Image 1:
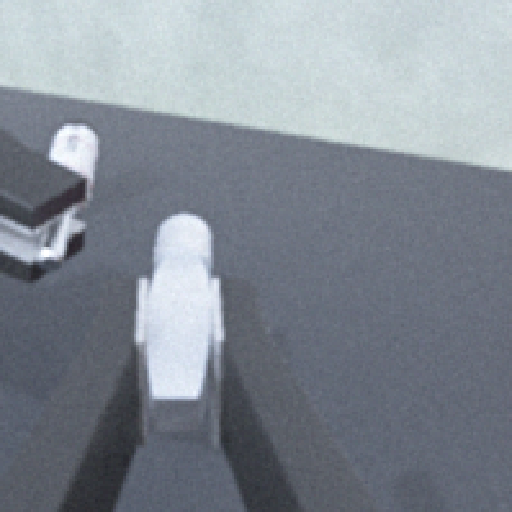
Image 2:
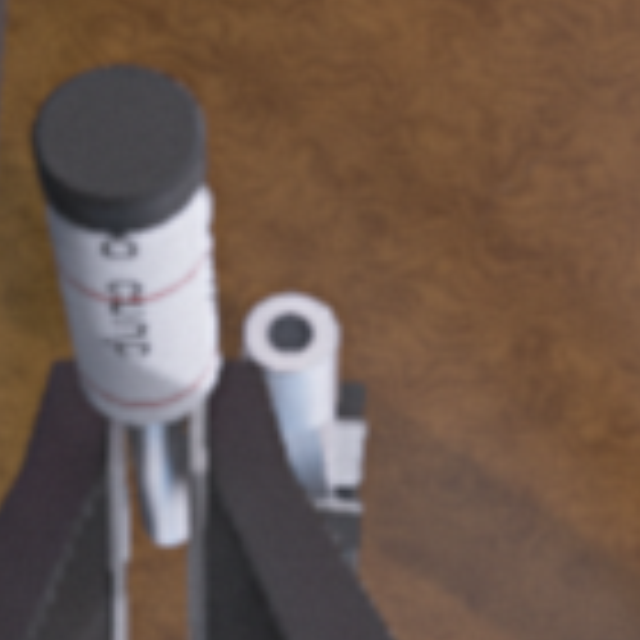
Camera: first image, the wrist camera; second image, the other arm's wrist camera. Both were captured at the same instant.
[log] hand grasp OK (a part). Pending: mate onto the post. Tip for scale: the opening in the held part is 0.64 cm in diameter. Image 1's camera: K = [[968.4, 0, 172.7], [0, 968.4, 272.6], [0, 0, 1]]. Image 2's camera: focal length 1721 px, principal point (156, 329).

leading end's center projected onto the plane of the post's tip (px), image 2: (290, 293)
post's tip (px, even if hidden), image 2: (168, 523)
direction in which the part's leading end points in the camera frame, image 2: [-0.09, -0.52, -0.85]
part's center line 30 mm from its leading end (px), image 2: (294, 442)
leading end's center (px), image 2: (289, 333)
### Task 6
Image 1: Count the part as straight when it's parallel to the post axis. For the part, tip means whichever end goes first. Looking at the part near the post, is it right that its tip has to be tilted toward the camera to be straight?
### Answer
Yes
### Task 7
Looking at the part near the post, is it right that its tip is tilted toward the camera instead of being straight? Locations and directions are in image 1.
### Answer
No
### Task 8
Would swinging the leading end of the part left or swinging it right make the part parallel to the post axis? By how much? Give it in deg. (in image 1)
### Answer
left, 1.8°
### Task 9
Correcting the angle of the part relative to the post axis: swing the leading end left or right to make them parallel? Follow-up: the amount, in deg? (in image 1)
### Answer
left, 1.8°
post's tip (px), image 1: (48, 263)
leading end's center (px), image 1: (184, 238)
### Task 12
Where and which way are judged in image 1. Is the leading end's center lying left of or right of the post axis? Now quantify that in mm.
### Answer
right, 29.5 mm
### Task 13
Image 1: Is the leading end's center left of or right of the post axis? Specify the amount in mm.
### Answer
right, 29.5 mm
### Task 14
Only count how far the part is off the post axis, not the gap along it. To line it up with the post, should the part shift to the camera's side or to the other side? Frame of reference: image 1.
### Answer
the other side
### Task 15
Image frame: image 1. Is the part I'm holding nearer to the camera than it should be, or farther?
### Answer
It's nearer than it should be.
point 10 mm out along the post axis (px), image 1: (43, 285)
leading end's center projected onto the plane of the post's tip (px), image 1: (183, 218)
